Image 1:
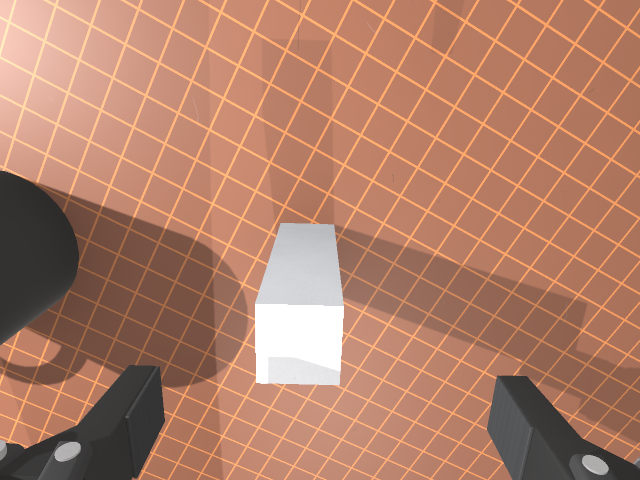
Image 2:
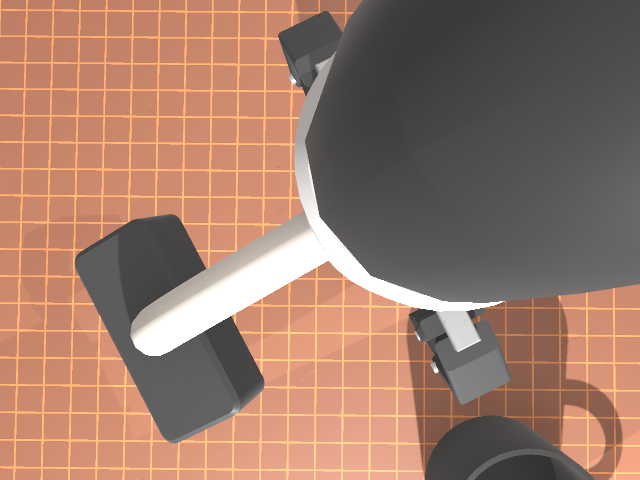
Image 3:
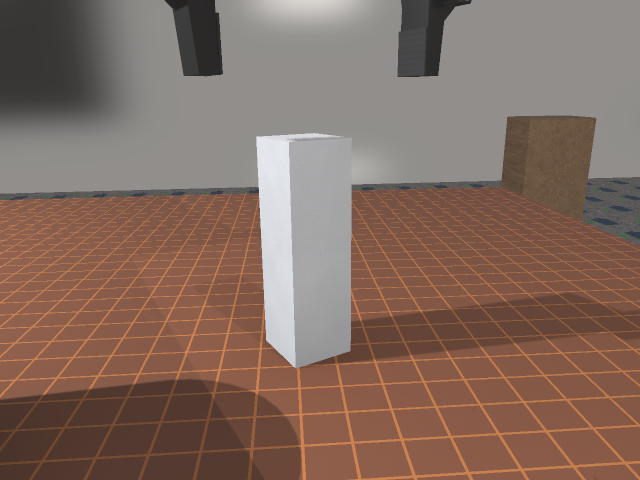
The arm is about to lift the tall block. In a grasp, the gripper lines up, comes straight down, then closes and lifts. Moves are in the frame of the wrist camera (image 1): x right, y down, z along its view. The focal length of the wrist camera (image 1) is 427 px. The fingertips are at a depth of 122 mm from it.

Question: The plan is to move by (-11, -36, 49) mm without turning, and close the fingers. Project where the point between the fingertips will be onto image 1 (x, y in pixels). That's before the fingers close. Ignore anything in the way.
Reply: (299, 262)

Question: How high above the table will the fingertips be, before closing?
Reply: 66 mm

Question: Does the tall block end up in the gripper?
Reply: Yes

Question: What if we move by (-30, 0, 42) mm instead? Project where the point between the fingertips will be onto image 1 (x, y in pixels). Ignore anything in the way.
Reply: (248, 357)

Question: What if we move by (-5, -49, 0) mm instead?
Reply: (309, 226)

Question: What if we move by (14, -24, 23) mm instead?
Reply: (368, 301)

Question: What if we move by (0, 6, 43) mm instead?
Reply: (325, 372)
